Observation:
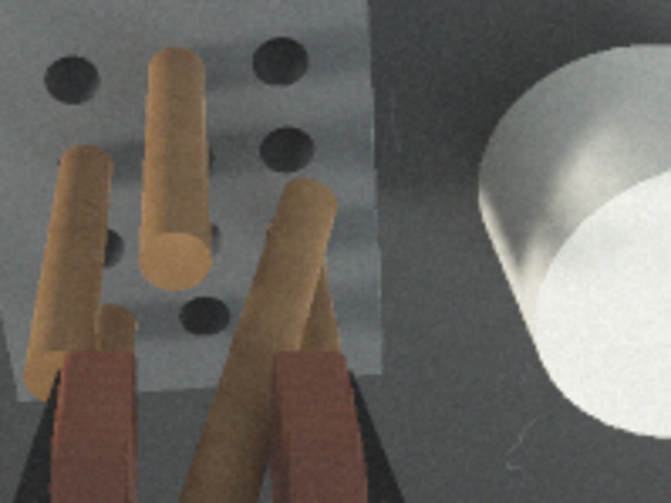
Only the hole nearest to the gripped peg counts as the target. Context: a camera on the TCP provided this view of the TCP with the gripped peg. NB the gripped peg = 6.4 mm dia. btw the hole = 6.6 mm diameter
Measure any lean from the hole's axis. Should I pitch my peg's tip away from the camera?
Yes.

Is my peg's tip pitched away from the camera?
No.

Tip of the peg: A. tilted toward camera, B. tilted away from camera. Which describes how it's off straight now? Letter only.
A

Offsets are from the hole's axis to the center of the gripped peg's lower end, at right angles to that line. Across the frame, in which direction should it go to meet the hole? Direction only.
left

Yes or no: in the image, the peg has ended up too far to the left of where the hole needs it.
No

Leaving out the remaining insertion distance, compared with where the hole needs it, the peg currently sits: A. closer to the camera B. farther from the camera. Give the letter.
B

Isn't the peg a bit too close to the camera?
No

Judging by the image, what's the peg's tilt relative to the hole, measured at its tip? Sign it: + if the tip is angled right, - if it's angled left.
20°
